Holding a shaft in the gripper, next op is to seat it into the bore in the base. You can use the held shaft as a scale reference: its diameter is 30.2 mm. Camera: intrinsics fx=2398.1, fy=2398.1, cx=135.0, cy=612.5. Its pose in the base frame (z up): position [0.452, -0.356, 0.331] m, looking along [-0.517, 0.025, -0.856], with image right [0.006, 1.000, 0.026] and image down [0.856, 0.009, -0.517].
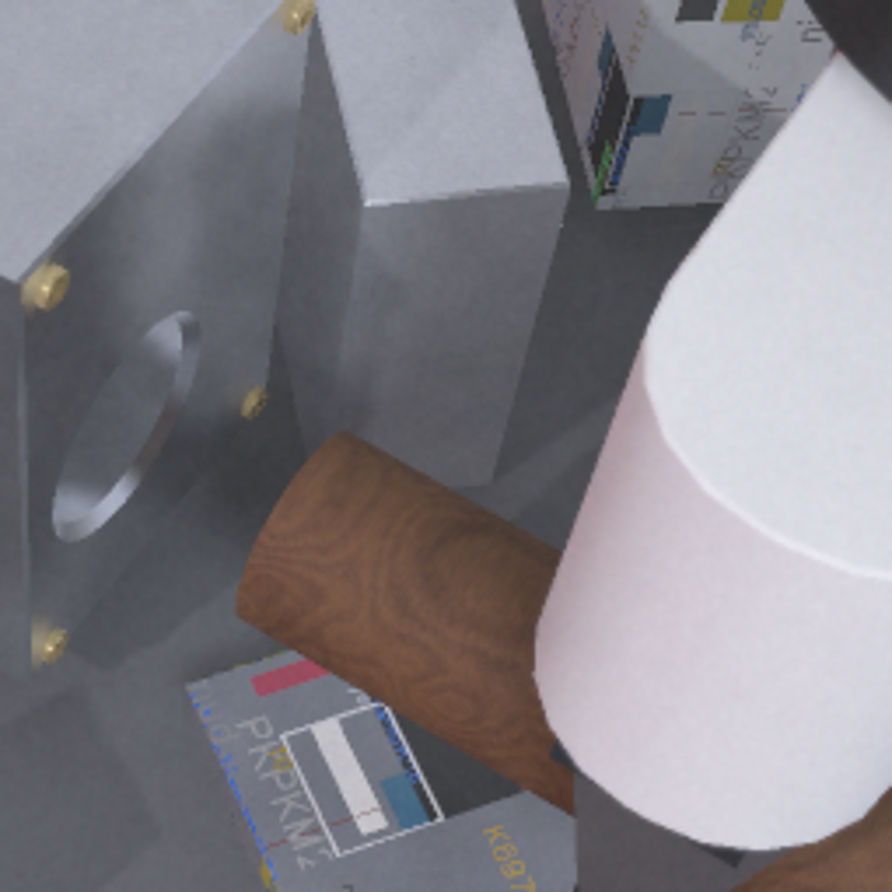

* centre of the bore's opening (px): (128, 428)
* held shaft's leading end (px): (295, 525)
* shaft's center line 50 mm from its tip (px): (609, 708)
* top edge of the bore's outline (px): (186, 326)
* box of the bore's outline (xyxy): [61, 324, 192, 529]
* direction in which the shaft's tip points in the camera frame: [-0.82, -0.50, 0.28]
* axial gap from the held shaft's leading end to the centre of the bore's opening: 28 mm
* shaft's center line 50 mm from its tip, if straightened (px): (610, 707)
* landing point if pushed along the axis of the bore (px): (127, 429)
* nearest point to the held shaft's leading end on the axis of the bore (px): (296, 524)
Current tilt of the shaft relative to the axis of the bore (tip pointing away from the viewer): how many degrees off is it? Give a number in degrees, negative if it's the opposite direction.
0.2
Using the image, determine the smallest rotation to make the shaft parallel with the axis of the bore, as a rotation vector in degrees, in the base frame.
[0, 0, 0]
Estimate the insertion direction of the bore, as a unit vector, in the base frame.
[-0.57, -0.82, 0.00]
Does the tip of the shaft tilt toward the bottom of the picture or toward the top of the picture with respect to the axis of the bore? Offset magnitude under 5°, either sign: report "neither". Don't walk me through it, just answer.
neither
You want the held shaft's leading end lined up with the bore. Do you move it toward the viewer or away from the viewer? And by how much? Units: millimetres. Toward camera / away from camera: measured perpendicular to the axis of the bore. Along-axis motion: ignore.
0 mm
